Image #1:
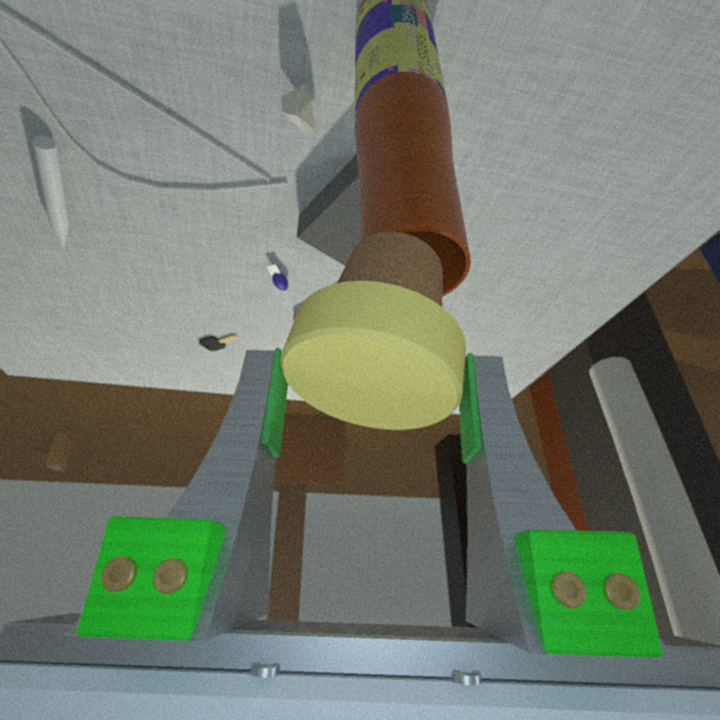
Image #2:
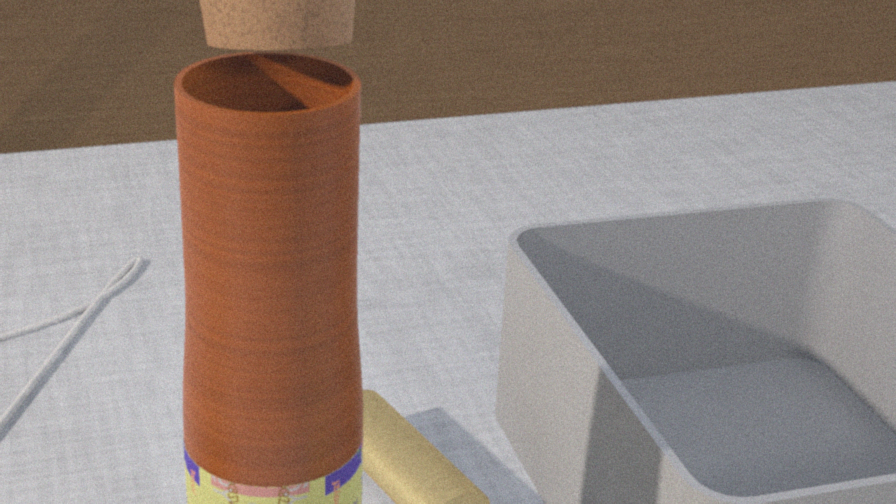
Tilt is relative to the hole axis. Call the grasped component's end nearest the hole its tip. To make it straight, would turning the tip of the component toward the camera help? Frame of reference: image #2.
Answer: No
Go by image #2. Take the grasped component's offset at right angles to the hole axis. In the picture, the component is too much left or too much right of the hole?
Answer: Too much right
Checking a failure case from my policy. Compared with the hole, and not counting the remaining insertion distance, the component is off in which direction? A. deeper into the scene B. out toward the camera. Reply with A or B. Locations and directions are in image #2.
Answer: A
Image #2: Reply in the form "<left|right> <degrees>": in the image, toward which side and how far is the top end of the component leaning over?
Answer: left 2
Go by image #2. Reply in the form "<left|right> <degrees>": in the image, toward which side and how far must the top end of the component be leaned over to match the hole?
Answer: right 2
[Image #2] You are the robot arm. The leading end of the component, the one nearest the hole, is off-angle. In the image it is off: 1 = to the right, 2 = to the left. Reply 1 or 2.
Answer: 1
